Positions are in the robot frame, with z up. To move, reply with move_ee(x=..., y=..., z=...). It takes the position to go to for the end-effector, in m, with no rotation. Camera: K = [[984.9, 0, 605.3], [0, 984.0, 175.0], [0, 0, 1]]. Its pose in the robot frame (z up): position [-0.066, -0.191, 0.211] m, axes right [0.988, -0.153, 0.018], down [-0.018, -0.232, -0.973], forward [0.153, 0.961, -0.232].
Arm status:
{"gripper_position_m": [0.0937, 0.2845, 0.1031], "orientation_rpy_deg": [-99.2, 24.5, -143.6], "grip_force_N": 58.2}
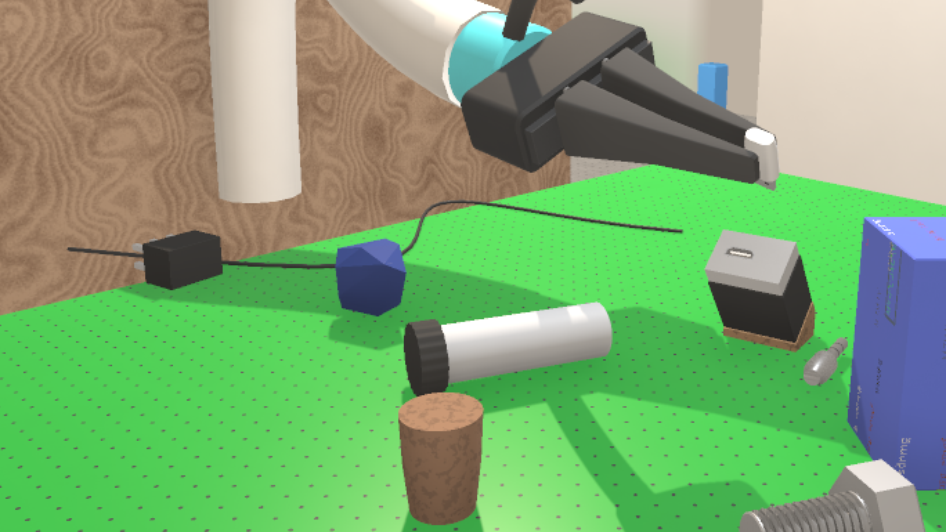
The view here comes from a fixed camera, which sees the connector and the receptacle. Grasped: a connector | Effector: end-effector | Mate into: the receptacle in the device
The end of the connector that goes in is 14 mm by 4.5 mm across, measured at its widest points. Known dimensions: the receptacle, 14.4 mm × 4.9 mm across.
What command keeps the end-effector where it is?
move_ee(x=0.0937, y=0.2845, z=0.1031)

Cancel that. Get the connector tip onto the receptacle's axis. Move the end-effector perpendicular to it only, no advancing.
move_ee(x=0.0724, y=0.2609, z=0.0798)
